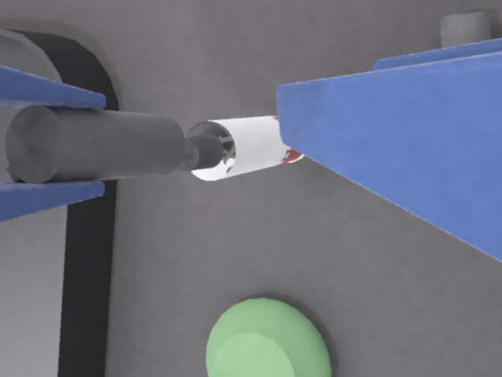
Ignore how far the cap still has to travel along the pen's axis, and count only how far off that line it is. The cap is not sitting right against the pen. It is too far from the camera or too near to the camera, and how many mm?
Too near to the camera, by 3 mm.
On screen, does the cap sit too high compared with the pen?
Yes
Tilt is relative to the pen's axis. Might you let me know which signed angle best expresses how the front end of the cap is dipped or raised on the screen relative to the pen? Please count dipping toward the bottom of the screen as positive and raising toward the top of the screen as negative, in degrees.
+4°
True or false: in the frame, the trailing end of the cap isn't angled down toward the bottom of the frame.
True
